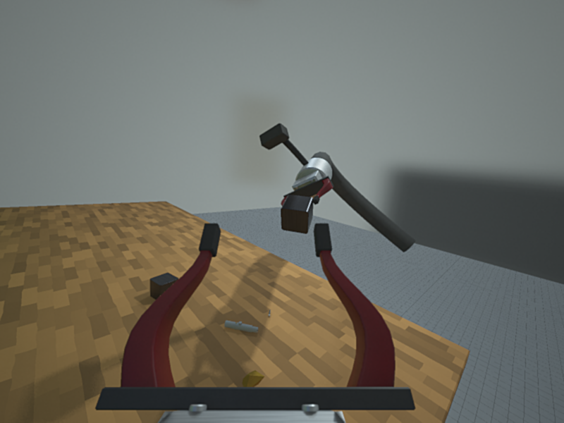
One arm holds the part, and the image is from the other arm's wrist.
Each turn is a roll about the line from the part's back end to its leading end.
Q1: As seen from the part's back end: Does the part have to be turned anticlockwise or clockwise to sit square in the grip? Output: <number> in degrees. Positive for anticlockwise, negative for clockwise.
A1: -31

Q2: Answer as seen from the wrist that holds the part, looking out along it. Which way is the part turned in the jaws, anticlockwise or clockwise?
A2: Anticlockwise

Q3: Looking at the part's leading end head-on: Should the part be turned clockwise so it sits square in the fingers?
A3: No
